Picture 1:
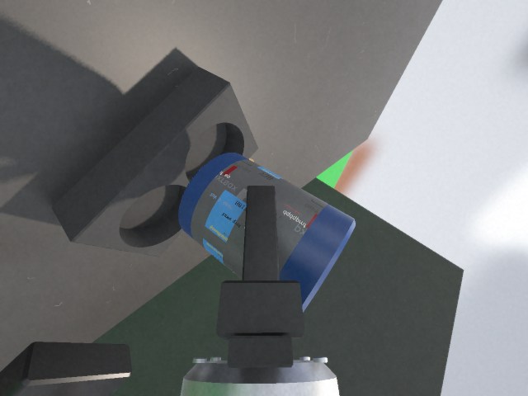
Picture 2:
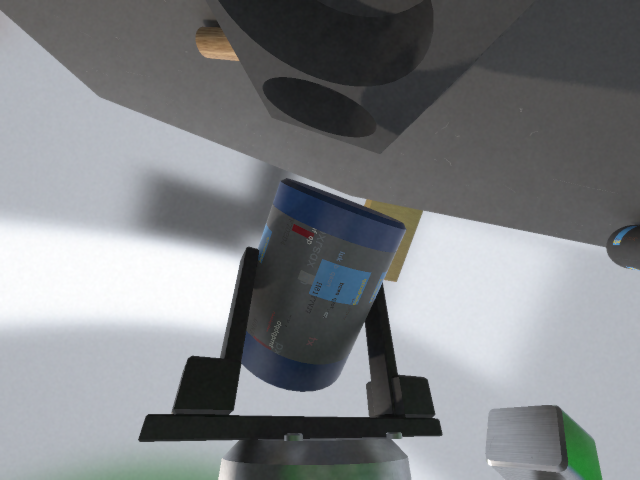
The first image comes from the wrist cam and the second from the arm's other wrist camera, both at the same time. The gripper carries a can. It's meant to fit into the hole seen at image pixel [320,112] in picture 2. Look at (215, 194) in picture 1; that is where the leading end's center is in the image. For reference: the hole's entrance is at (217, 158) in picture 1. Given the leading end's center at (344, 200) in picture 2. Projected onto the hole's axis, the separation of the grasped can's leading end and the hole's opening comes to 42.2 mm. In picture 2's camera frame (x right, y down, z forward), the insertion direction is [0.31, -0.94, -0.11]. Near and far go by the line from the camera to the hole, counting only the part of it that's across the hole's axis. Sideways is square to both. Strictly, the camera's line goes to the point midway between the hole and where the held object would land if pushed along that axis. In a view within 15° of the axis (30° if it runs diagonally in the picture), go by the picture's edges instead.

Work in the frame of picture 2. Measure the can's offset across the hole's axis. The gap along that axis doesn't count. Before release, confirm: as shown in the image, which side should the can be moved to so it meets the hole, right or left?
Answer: Left

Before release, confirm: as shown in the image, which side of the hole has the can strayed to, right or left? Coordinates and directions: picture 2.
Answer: Right

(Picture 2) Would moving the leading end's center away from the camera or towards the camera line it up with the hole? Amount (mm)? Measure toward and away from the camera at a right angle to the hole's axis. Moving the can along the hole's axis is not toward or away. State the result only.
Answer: 26 mm away

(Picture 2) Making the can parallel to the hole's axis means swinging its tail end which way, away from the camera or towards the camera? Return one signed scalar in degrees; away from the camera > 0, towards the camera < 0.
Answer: -6

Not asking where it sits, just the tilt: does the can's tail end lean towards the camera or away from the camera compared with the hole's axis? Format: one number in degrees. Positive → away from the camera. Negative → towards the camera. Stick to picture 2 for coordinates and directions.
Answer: 6

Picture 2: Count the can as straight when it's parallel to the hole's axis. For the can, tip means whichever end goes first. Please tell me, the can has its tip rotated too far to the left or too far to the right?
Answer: Too far to the right.

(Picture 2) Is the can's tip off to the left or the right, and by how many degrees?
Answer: The right, 2°
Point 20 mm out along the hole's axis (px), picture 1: (232, 169)
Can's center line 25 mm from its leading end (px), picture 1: (244, 213)
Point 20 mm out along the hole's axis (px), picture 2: (308, 148)
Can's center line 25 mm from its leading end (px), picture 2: (325, 248)
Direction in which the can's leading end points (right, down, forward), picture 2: [0.35, -0.91, -0.21]
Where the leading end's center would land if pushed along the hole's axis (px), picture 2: (374, 110)
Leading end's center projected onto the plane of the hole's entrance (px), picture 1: (180, 163)

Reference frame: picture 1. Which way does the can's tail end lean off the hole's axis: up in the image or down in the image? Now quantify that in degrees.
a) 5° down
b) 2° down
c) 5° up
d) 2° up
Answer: c

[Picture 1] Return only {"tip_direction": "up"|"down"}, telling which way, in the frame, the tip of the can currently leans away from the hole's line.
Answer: {"tip_direction": "down"}
